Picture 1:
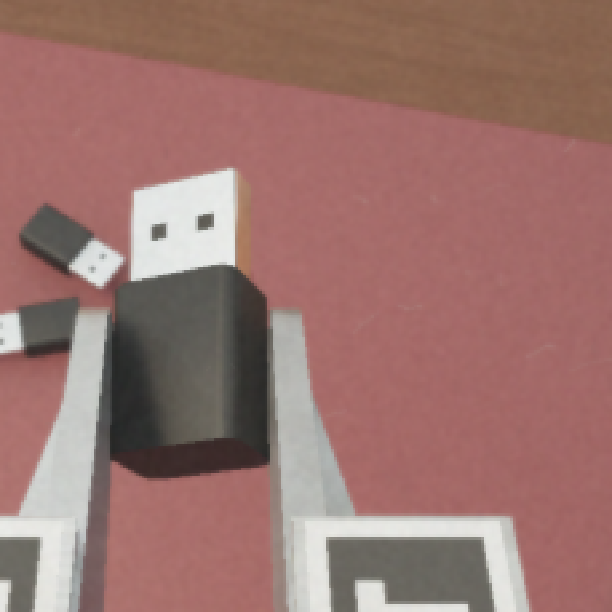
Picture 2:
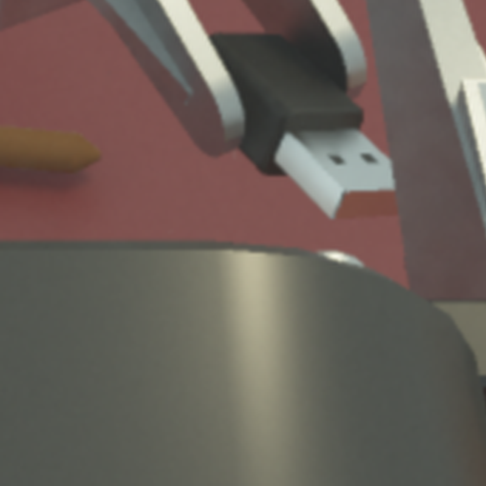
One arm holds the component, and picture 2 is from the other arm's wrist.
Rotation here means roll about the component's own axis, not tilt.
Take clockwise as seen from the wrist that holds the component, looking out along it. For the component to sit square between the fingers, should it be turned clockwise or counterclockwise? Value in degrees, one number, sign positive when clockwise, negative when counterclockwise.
25

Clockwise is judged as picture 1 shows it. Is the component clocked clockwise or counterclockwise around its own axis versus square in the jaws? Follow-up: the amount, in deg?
counterclockwise, 25 degrees

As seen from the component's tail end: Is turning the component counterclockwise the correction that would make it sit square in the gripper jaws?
no

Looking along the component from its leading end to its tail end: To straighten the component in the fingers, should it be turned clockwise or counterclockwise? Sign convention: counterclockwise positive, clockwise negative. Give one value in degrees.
25
